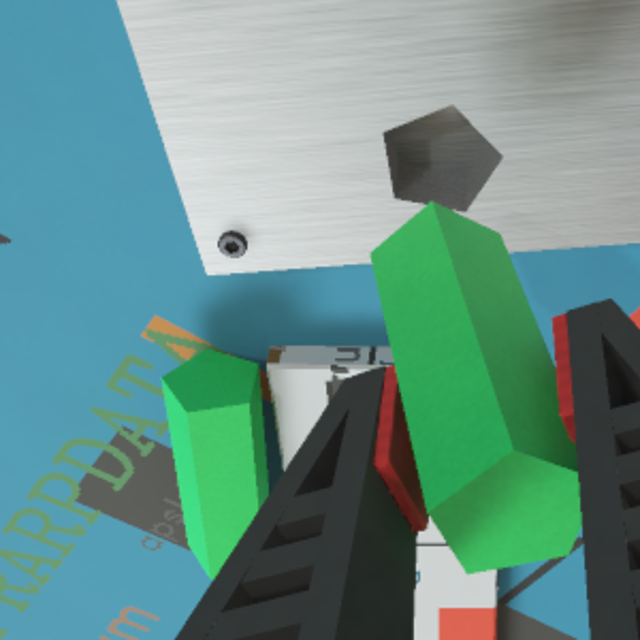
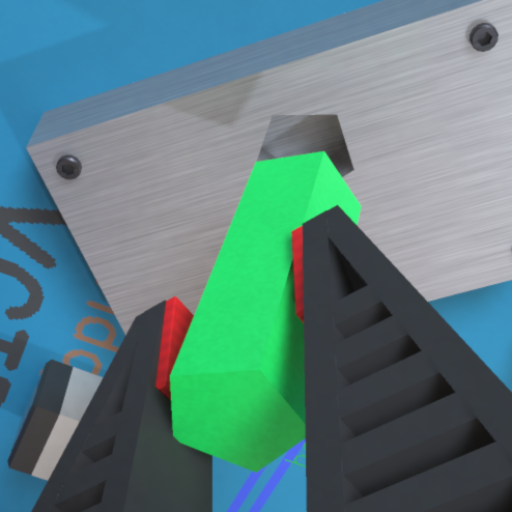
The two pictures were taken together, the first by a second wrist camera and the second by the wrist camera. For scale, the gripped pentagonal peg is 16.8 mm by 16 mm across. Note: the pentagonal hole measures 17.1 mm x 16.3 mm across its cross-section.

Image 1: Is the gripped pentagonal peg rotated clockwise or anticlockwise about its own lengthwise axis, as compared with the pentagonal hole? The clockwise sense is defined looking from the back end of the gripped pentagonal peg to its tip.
anticlockwise

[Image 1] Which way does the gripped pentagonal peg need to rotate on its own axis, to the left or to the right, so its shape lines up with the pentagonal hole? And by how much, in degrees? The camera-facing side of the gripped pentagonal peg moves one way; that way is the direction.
right, 15.3°

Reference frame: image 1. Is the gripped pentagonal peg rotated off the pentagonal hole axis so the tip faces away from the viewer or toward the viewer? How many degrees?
away, 2.8°

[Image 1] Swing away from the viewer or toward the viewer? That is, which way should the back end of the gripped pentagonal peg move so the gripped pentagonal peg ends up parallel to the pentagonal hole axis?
away

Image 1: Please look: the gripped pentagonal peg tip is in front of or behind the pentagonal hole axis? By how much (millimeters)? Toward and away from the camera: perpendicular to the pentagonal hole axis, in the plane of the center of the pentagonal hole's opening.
behind, 2.9 mm

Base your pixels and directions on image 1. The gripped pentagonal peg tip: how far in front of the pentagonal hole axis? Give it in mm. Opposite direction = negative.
-2.9

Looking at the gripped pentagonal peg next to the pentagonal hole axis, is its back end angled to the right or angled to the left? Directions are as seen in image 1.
right
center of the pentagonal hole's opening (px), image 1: (439, 162)
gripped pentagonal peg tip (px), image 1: (437, 261)
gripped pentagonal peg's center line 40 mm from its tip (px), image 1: (504, 478)
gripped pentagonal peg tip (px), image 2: (302, 198)
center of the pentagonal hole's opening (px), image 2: (304, 155)
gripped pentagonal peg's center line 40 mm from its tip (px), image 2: (244, 386)
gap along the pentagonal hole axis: 20.0 mm
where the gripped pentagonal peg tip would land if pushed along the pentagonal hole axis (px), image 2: (299, 139)
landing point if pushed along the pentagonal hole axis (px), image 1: (441, 180)

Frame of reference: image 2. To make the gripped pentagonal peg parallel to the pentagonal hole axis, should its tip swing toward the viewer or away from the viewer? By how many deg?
away, 3.7°

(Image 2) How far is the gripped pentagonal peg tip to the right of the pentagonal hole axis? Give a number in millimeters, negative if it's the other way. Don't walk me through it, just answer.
-0.7
